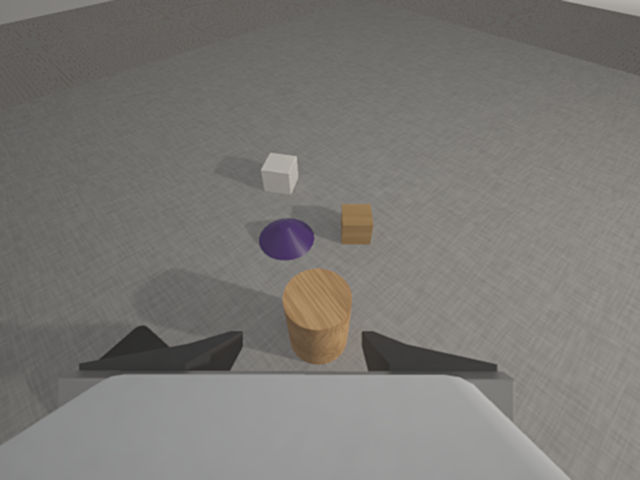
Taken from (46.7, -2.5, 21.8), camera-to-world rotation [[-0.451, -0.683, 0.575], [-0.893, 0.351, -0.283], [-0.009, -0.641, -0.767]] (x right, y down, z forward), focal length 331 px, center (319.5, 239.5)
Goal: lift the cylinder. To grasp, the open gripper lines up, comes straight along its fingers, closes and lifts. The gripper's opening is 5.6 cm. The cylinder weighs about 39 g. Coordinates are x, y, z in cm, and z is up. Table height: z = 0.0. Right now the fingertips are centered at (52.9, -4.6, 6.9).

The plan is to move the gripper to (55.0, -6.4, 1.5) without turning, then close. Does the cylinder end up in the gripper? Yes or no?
Yes

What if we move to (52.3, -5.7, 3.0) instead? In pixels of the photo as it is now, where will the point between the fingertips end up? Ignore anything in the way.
(329, 368)

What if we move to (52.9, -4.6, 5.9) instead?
(304, 346)

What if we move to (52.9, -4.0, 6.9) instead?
(290, 344)

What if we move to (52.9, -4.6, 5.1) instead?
(303, 352)
